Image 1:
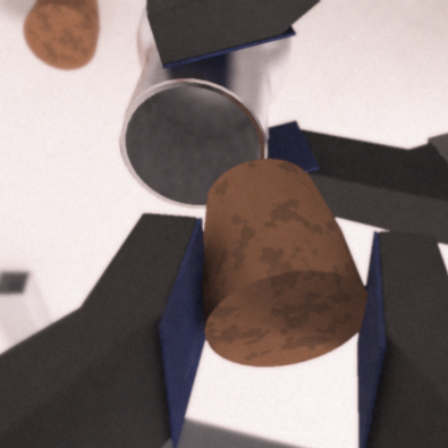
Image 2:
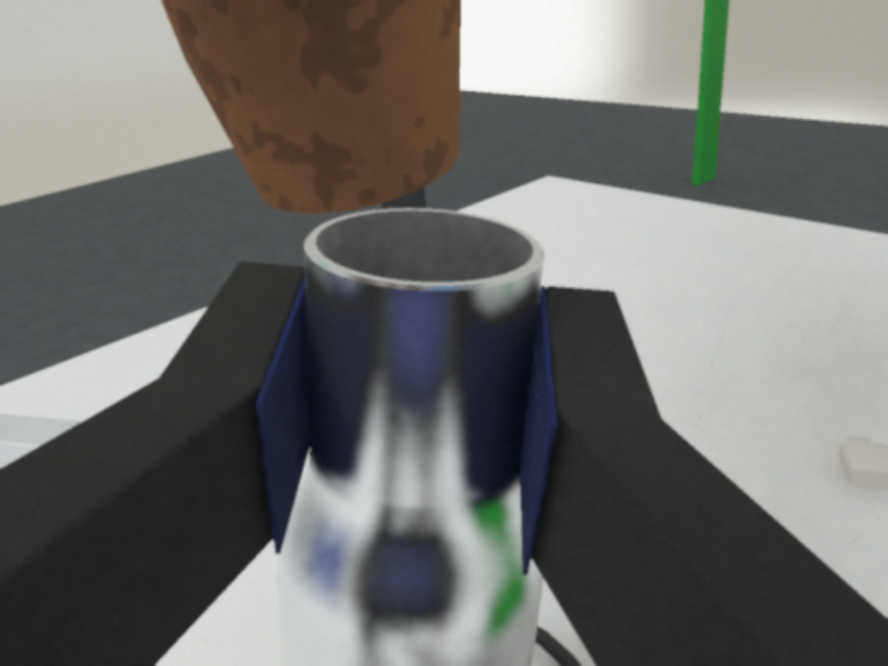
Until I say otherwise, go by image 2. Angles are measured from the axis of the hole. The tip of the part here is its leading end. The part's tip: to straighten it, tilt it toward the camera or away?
Toward, by 8°.
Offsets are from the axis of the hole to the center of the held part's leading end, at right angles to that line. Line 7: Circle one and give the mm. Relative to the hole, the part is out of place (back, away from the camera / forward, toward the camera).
Forward, toward the camera, 11.7 mm
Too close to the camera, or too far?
Too close.
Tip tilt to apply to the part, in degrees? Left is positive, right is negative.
+13°
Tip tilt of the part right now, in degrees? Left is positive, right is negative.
-13°
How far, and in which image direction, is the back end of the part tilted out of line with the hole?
13° to the left
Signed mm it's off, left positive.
7.2 mm
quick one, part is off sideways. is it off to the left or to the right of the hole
to the left
